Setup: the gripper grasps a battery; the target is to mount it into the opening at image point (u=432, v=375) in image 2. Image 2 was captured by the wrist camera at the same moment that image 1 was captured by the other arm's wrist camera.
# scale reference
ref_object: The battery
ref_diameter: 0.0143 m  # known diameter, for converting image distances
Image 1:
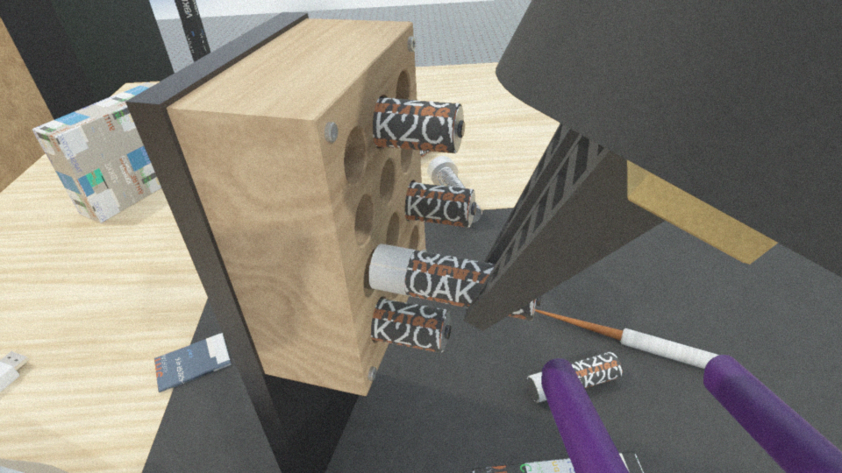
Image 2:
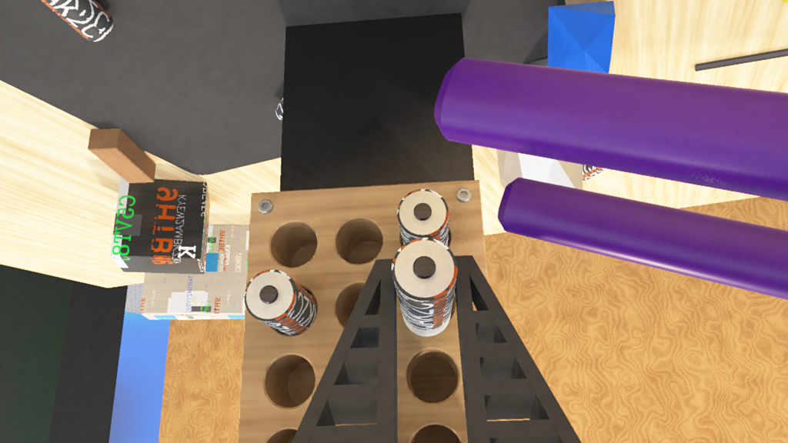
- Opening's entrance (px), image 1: (365, 220)
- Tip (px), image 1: (376, 265)
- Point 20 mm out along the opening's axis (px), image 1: (431, 228)
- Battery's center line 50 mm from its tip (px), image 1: (536, 296)
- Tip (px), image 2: (426, 312)
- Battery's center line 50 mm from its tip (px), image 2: (424, 268)
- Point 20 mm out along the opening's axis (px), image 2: (430, 371)
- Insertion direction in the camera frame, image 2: [0.08, 0.32, 0.95]
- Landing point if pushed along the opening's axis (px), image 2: (426, 313)
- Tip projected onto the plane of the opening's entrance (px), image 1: (372, 265)

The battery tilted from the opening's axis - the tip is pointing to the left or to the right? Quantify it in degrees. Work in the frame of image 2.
Left, 1°

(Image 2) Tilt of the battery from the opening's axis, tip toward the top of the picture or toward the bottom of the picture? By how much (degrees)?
Down, 2°

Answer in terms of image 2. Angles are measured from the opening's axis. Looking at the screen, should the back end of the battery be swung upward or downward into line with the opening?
downward

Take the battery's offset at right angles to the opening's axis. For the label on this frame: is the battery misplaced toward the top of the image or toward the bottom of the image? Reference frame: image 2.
Top

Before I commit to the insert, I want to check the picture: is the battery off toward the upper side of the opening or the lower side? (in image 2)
It's off toward the upper side in the picture.
